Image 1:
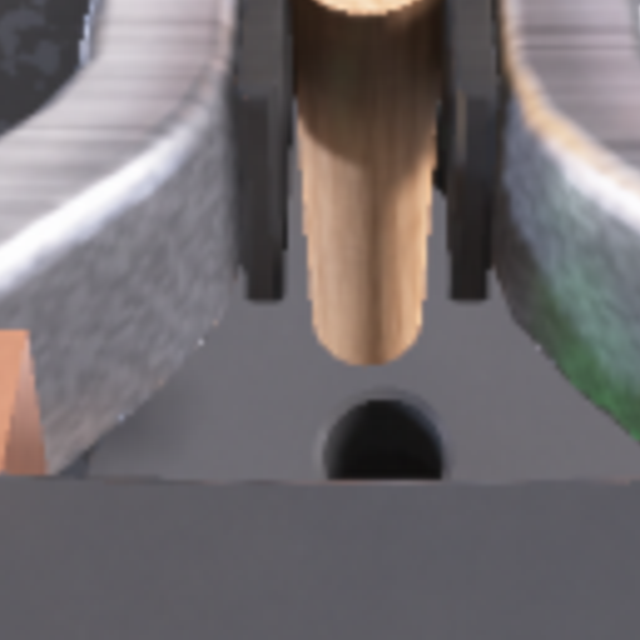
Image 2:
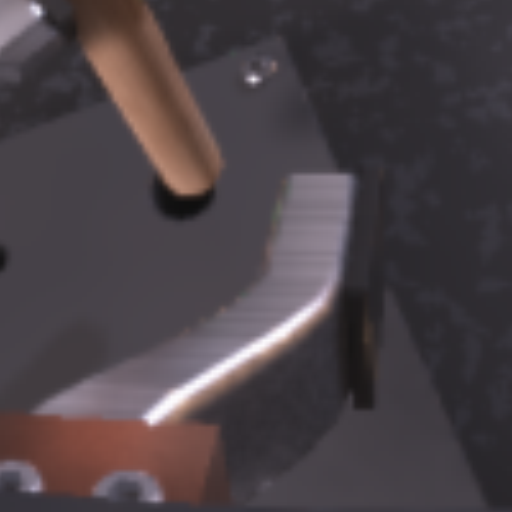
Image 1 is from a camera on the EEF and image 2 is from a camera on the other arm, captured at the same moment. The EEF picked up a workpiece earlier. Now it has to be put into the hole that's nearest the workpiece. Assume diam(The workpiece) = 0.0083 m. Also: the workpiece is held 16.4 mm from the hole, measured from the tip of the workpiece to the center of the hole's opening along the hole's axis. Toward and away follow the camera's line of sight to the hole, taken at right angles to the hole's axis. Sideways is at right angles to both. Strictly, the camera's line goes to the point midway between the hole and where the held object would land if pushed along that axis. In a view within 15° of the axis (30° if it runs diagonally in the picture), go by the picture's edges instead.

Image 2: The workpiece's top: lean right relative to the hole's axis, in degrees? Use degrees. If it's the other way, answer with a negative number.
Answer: -3
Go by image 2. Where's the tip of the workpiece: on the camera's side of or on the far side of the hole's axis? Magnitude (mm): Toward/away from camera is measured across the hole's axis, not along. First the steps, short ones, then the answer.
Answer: Image 2: leading end at (192, 166), hole at (182, 186)
Image 1: leading end at (367, 314), hole at (383, 454)
Let g be the gap along the axis, d the offset away from image 2's camera, and s the offset to the right in image 2
s ≈ 2.5 mm
In image 2 it looks 1.9 mm out along the axis: 0.46 g + 0.89 d - 0.01 s = 1.9
In image 1 it looks 10.8 mm out along the axis: 0.25 g - 0.88 d + 0.4 s = 10.8
Solving: g = 16.6 mm, d = -6.4 mm
So: Camera's side, 6.4 mm
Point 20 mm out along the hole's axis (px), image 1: (372, 387)
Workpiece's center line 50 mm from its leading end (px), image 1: (367, 17)
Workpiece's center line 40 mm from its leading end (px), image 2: (107, 11)
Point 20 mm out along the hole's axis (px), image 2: (152, 124)
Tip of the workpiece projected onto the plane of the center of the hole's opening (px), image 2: (213, 214)
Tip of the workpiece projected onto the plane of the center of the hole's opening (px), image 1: (376, 375)
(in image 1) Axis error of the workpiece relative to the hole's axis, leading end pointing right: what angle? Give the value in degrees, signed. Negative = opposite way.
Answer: -3
